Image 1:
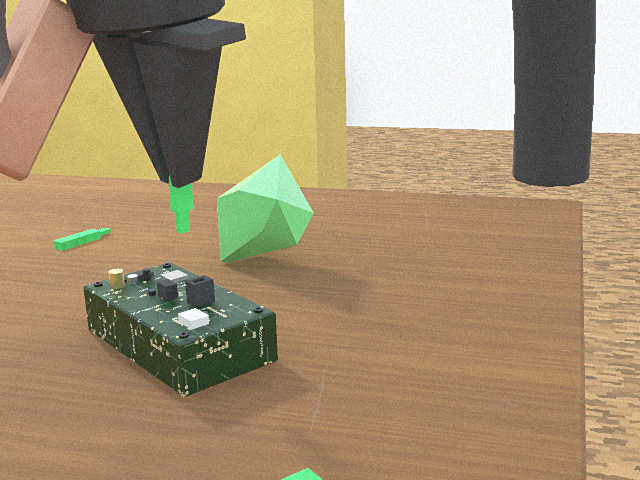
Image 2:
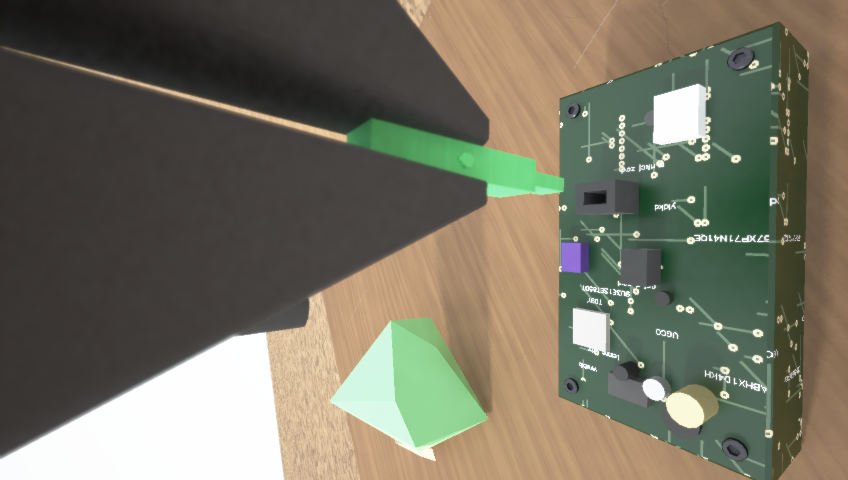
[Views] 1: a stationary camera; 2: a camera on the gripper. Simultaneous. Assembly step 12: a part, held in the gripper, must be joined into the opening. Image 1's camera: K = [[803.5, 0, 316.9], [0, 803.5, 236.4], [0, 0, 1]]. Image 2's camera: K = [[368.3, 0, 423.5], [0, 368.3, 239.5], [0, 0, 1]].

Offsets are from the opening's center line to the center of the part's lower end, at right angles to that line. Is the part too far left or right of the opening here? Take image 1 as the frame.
left
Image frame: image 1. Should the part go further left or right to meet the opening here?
right
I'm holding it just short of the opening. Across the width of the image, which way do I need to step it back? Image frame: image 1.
To the right.
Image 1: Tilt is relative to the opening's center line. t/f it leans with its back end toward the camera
true
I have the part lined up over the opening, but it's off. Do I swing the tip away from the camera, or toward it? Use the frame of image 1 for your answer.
Toward the camera.
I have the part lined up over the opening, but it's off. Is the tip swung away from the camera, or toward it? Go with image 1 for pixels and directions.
Away from the camera.
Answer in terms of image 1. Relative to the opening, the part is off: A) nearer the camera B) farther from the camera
A
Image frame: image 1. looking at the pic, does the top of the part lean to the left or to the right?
right
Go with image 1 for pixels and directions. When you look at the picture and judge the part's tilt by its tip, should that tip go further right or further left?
The tip should go further right.
